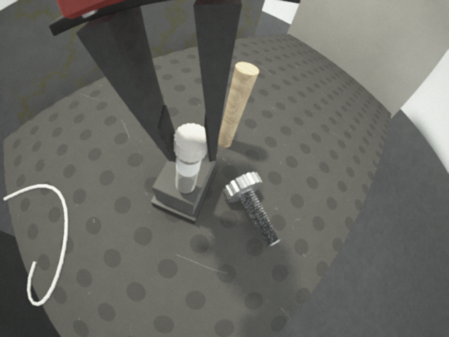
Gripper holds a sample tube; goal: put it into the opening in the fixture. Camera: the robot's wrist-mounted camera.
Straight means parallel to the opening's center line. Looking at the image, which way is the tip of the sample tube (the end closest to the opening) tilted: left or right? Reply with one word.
left
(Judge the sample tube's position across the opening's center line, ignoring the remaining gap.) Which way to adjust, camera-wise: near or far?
Far.
